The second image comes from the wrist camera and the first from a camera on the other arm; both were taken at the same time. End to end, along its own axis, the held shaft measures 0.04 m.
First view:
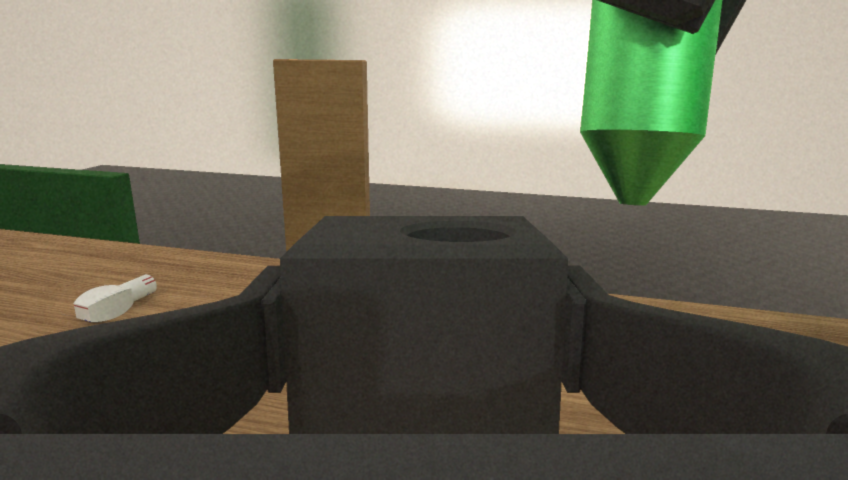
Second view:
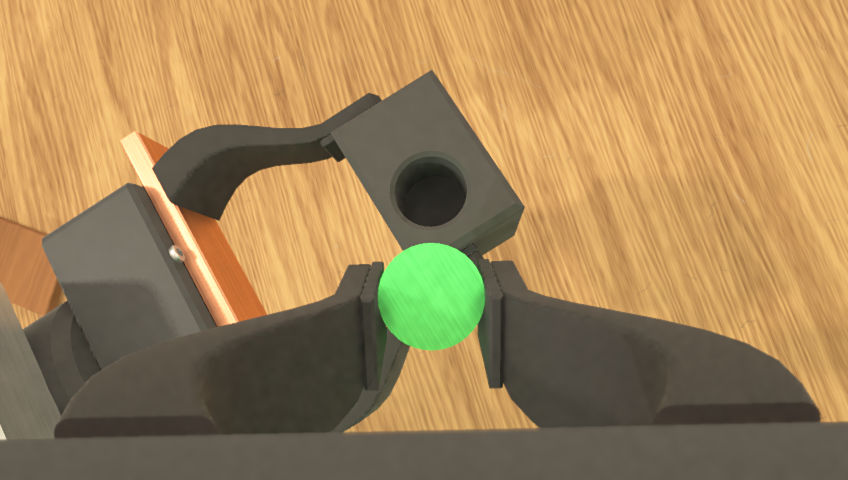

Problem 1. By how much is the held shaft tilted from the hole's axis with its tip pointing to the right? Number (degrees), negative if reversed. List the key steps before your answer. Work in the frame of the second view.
Tip at [431, 304]
30 mm back along its center line: [431, 298]
If it were straight, that would be at [418, 296]
The difference has a component of 13.3 px to the right
At about 5.49 px/mm, that's 13.3 / 5.49 = 2.4 mm
Its rear end leans asin(2.4 / 30) = 5° that way, so its tip points to the left
Answer: -5
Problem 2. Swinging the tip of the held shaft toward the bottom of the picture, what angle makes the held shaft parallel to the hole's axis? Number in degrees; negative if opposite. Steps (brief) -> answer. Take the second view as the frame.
Tip at [431, 304]
30 mm back along its center line: [431, 298]
If it were straight, that would be at [418, 296]
The difference has a component of 2.7 px toward the bottom of the picture
At about 5.53 px/mm, that's 2.7 / 5.53 = 0.5 mm
Its rear end leans asin(0.5 / 30) = 1° that way, so its tip points toward the top of the picture
Answer: 1
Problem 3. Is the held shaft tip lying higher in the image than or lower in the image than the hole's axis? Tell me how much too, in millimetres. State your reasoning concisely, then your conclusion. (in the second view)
Tip at [431, 304], hole at [430, 190]
Gap along the axis ≈ 6.7 mm
Pushed straight in, it lands at [433, 306]
Its miss has a component of 116.1 px toward the bottom of the picture
Scale that way ≈ 3.95 px/mm
Offset = 116.1 / 3.95 = 29.4 mm
Answer: 29.4 mm lower
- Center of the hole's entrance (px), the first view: [458, 230]
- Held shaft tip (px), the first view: [632, 204]
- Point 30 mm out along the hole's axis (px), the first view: [460, 55]
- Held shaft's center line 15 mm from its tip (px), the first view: [643, 103]
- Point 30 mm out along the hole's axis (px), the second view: [417, 152]
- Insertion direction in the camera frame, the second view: [0.09, 0.16, 0.98]
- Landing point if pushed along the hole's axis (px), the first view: [629, 247]
